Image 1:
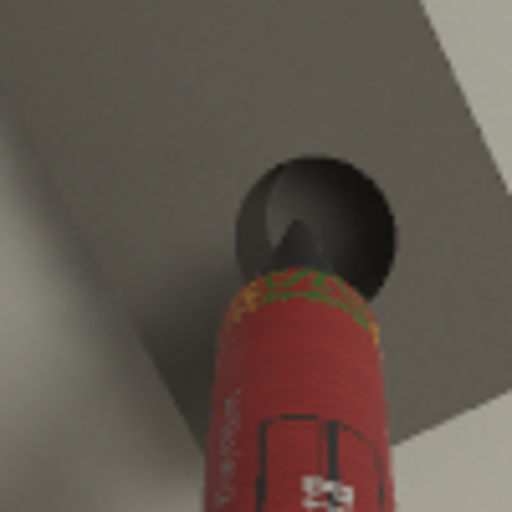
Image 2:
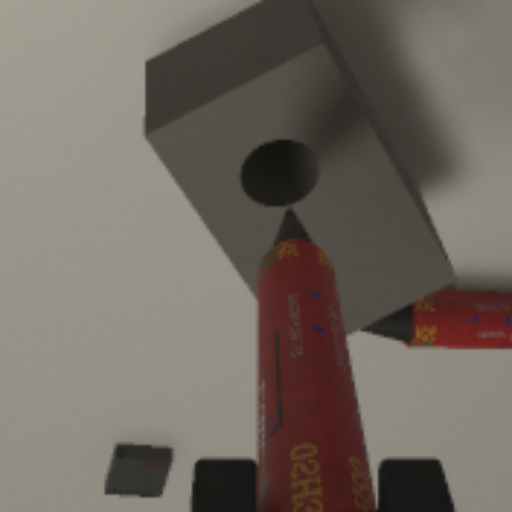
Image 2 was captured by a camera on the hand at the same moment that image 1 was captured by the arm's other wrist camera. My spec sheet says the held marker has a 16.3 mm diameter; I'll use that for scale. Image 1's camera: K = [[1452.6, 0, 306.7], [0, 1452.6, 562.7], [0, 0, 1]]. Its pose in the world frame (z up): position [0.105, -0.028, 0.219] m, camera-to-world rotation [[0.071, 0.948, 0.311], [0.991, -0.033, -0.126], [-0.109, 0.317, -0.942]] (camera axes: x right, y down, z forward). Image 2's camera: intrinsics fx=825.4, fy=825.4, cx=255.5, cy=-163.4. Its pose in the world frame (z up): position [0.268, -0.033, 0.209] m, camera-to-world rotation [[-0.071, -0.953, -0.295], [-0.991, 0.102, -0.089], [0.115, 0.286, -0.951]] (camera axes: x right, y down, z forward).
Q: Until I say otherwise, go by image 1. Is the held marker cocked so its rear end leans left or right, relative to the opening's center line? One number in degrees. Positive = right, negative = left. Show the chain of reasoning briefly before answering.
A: Leading end at (298, 225)
50 mm back along its center line: (298, 441)
If it were straight, that would be at (231, 282)
The difference has a component of 62.1 px right
At about 11.27 px/mm, that's 62.1 / 11.27 = 5.5 mm
Its rear end leans asin(5.5 / 50) = 6° that way, so its leading end points left
Final answer: 6

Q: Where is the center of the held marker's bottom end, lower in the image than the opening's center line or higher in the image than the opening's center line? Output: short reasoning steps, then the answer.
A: Leading end at (298, 225), opening at (315, 240)
Gap along the axis ≈ 10.3 mm
Pushed straight in, it lands at (307, 217)
Its miss has a component of 23.0 px up in the image
Scale that way ≈ 8.16 px/mm
Offset = 23.0 / 8.16 = 2.8 mm
Final answer: higher

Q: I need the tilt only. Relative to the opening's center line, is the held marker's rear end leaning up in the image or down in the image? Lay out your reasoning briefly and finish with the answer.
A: Leading end at (298, 225)
50 mm back along its center line: (298, 441)
If it were straight, that would be at (231, 282)
The difference has a component of 162.3 px down in the image
At about 11.27 px/mm, that's 162.3 / 11.27 = 14.4 mm
Its rear end leans asin(14.4 / 50) = 17° that way, so its leading end points up in the image
Final answer: down
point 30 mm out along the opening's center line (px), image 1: (285, 271)
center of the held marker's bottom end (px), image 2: (289, 211)
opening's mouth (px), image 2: (280, 173)
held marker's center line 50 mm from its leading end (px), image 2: (301, 334)
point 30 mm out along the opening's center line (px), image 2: (299, 265)
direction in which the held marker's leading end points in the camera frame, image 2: [0.00, 0.00, 1.00]
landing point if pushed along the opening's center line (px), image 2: (283, 182)

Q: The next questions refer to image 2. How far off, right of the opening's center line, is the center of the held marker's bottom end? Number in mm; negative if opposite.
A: 0.4

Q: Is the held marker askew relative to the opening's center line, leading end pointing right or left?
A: right
